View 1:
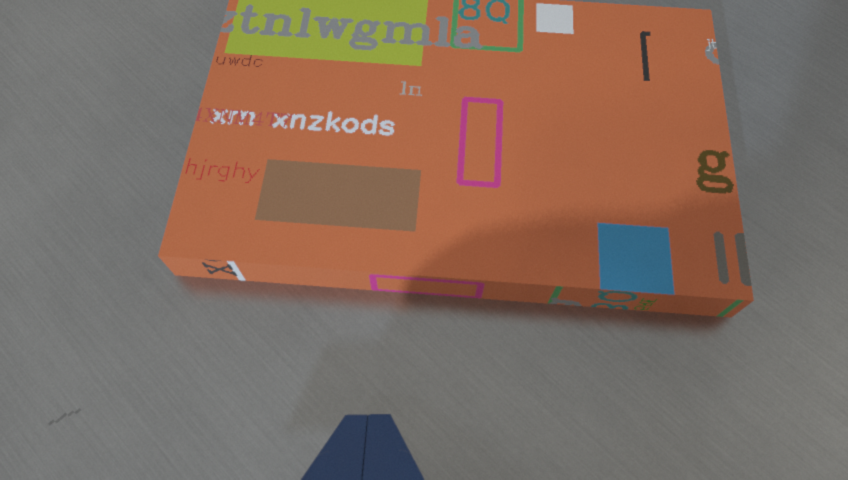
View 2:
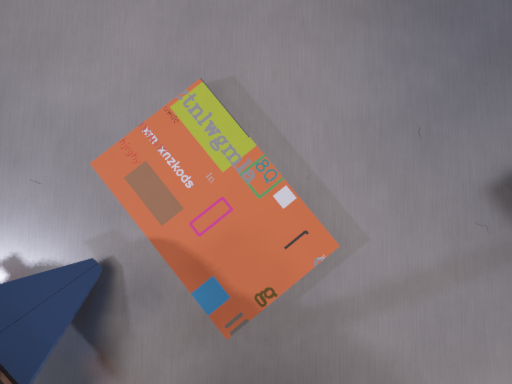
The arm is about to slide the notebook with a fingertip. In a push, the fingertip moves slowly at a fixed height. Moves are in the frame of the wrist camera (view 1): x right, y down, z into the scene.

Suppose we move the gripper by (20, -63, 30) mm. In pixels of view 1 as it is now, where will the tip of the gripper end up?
(458, 158)

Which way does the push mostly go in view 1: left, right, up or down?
up

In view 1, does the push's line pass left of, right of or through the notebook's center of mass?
Through it

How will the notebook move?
It slides along with almost no turn.

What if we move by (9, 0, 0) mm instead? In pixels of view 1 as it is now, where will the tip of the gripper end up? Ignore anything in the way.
(410, 438)

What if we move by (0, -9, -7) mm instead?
(369, 405)

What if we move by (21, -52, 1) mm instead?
(470, 189)
